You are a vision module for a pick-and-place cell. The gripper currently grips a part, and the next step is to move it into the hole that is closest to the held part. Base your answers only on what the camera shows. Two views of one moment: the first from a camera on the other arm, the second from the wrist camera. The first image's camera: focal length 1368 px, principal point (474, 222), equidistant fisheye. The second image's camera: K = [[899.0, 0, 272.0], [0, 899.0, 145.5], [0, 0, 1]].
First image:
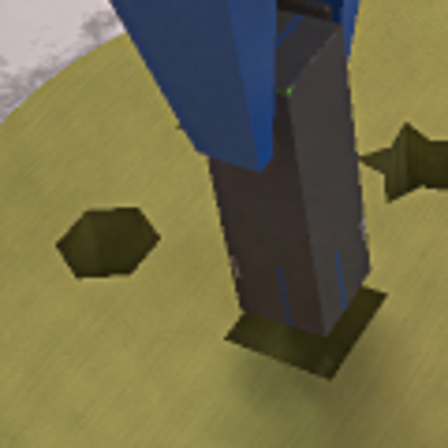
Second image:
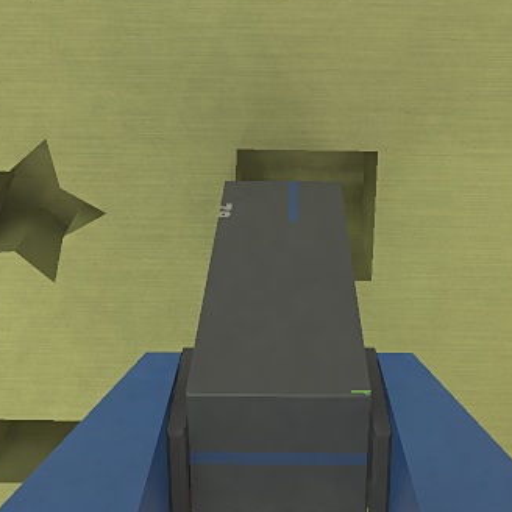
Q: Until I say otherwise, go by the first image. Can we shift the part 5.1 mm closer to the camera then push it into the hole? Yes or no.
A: Yes. It's already straight, so go ahead.
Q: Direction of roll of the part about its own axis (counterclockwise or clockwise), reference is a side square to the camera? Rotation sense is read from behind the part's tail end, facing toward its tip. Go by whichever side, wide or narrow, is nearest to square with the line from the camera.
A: Clockwise
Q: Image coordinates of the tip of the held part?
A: (306, 290)
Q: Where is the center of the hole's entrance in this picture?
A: (306, 316)
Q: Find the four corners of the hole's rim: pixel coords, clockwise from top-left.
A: (284, 257), (388, 294), (331, 380), (223, 339)
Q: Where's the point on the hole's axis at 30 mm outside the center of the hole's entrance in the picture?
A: (294, 226)
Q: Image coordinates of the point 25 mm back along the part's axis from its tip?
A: (292, 213)
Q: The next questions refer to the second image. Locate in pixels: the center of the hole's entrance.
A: (305, 216)
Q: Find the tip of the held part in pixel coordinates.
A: (282, 233)
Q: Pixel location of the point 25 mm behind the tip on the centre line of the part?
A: (281, 293)
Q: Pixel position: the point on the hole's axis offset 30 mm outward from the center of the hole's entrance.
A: (310, 281)
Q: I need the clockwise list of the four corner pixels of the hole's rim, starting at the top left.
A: (236, 149), (378, 151), (371, 280), (235, 278)
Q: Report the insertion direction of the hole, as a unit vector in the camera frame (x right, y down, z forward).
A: [0.01, -0.29, 0.96]
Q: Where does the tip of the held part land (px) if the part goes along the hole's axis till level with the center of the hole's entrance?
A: (282, 227)
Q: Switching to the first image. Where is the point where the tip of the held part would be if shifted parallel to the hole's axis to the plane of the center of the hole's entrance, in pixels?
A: (307, 299)
